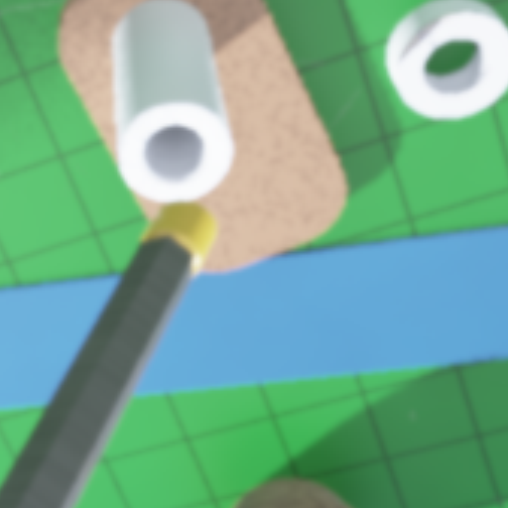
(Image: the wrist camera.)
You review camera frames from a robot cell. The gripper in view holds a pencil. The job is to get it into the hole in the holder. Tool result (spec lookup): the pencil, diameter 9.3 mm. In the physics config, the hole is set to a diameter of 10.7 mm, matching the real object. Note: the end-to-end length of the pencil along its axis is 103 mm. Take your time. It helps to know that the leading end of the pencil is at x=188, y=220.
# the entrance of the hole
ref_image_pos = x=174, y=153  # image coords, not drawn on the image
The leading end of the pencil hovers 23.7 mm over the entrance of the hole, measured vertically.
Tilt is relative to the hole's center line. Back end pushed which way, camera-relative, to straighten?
Toward the camera.
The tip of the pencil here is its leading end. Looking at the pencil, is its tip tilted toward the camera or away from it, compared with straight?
toward
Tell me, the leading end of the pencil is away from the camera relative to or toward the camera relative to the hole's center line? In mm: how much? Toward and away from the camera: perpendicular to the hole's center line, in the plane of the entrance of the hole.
1 mm toward
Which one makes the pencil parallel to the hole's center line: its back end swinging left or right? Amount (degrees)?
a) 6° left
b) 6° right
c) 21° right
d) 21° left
c
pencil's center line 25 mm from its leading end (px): x=133, y=320
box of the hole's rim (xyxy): [142, 124, 207, 181]
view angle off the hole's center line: 27°
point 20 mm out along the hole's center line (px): x=182, y=213
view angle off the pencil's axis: 39°
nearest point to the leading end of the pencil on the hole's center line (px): x=183, y=225
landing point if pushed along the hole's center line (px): x=178, y=149
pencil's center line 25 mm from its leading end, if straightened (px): x=200, y=312
